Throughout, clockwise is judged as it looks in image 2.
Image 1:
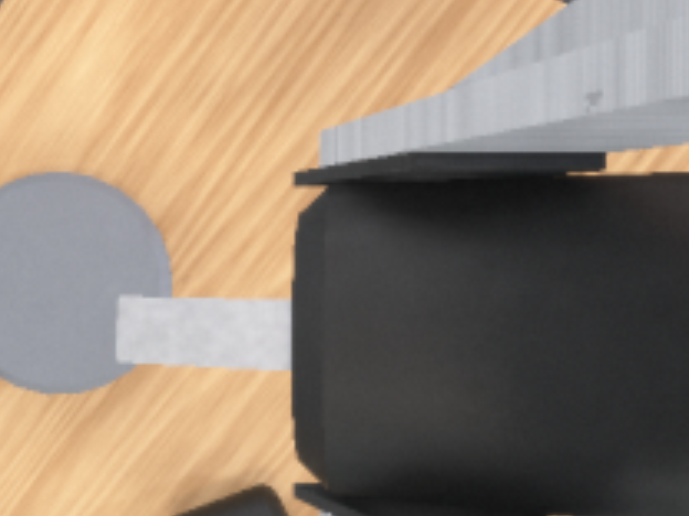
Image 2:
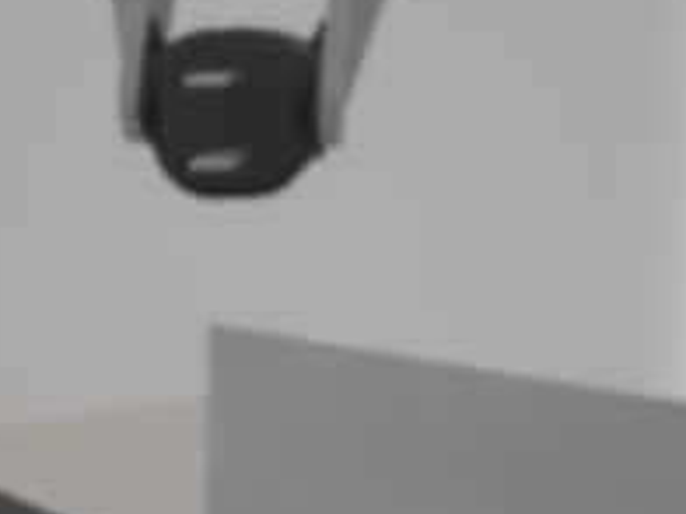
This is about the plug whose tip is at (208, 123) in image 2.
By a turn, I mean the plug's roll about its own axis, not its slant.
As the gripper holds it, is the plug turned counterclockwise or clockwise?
counterclockwise
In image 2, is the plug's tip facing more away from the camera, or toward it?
toward
